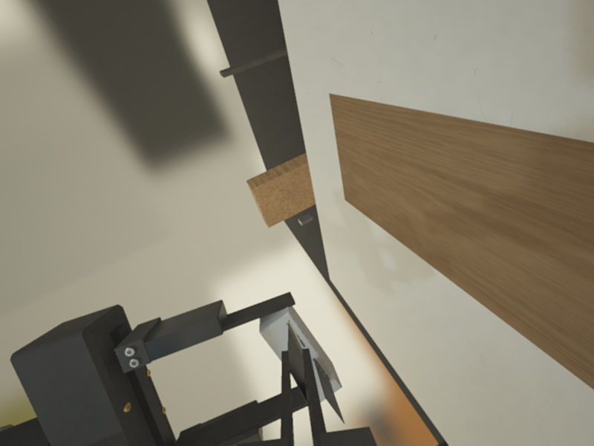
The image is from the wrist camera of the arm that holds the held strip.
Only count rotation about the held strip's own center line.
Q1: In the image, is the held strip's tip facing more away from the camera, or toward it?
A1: away
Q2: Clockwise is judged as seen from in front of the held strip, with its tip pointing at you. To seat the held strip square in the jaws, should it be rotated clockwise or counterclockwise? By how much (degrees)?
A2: counterclockwise, 21°
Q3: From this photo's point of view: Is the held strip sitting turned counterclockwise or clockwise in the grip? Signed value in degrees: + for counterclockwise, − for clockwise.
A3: +21
